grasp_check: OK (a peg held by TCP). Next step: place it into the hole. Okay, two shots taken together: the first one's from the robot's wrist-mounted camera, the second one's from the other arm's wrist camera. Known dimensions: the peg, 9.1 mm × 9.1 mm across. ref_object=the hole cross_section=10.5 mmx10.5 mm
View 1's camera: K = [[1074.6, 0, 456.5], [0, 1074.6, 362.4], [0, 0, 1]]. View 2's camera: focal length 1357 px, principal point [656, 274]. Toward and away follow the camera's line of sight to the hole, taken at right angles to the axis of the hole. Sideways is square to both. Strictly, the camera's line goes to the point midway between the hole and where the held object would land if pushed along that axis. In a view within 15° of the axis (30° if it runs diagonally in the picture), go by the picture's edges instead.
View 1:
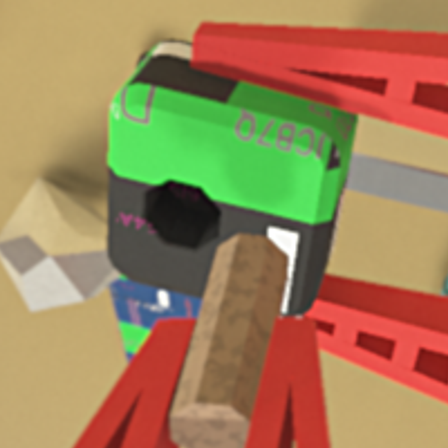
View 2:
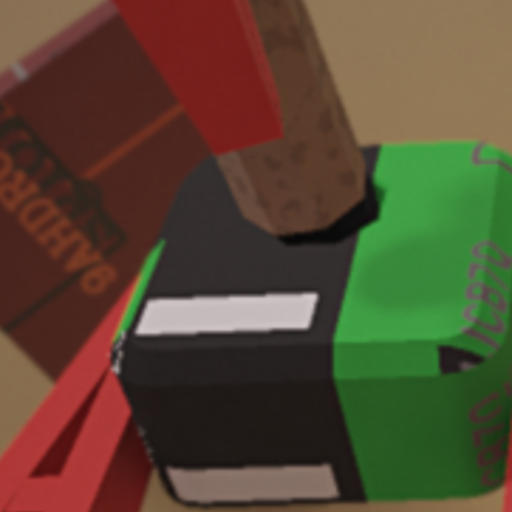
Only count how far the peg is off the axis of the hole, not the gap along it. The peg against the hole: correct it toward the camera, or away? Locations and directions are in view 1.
away
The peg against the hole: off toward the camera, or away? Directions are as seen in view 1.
toward the camera
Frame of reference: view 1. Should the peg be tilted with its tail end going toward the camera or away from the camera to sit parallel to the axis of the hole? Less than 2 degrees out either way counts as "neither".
Toward
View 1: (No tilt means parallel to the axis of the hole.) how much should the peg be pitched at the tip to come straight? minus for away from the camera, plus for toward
-3.1°
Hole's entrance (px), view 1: [182, 215]
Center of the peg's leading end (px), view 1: [253, 262]
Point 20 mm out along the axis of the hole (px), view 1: [134, 299]
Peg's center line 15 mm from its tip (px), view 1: [234, 342]
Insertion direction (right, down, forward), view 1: [0.09, -0.62, 0.78]
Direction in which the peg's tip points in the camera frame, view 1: [0.02, -0.70, 0.71]
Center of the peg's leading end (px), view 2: [305, 190]
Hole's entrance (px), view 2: [323, 204]
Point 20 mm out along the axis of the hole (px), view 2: [272, 4]
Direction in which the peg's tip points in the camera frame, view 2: [0.12, 0.69, 0.72]
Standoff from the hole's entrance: 11 mm
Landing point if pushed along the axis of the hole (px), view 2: [333, 296]
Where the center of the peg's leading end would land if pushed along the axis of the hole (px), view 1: [273, 219]
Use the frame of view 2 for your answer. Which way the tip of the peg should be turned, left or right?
It should be turned to the left.
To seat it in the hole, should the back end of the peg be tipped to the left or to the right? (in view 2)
right
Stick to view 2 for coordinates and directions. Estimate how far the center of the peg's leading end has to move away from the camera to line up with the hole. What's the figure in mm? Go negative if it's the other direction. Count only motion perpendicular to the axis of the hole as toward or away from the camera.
13
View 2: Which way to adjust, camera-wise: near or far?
Far.
